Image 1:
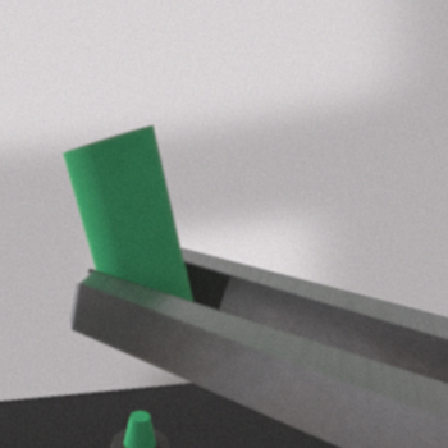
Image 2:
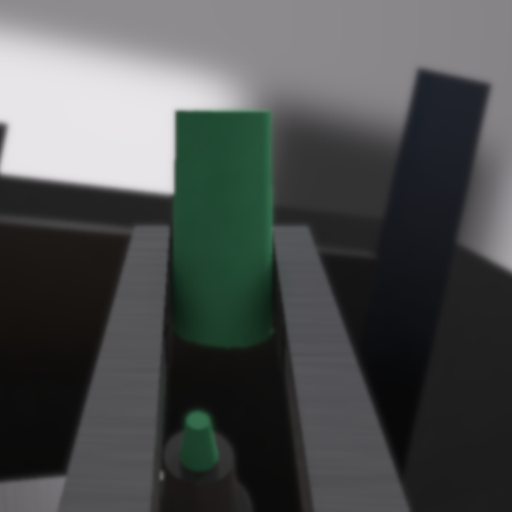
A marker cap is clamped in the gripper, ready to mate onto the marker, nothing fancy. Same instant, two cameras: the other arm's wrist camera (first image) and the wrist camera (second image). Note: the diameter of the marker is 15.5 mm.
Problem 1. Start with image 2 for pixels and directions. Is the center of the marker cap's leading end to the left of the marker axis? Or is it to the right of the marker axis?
right
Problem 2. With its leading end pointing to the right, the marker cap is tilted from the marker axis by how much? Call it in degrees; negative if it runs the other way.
-0.9
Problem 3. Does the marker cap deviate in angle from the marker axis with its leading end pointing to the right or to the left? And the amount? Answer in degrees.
0.9° left
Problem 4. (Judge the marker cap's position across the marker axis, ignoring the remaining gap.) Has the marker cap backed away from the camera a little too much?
No
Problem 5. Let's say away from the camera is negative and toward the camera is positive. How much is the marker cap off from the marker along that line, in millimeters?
+1.9 mm
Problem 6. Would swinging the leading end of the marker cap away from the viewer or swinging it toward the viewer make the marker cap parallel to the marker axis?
away
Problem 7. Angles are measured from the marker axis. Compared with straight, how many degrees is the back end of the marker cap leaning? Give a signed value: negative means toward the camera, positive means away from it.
+15.3°
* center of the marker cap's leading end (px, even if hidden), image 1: (155, 328)
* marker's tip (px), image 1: (140, 416)
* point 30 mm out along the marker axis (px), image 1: (140, 298)
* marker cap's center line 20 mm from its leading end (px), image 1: (133, 242)
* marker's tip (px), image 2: (198, 420)
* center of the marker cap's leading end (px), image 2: (222, 328)
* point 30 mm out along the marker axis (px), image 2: (195, 280)
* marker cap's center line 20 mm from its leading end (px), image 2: (222, 220)
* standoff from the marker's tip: 21.2 mm
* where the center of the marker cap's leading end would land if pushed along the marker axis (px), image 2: (222, 428)
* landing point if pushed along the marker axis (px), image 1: (153, 407)
